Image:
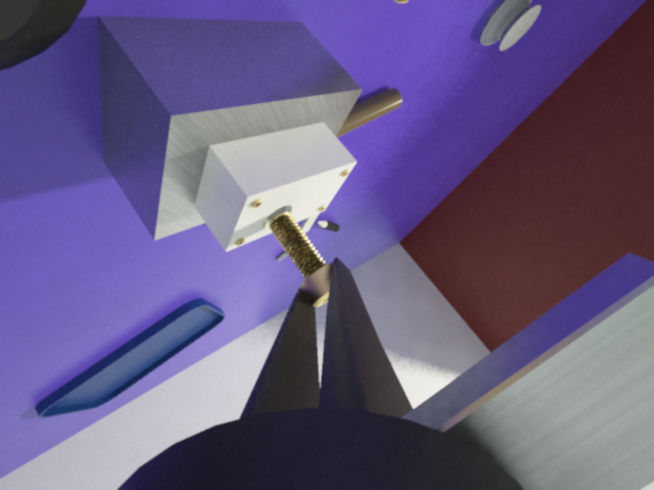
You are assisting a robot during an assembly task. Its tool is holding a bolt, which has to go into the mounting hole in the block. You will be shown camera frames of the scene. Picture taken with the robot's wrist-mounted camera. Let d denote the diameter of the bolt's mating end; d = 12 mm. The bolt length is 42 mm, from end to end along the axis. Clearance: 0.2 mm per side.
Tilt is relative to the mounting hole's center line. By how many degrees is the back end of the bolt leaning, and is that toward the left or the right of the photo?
2°, toward the left.
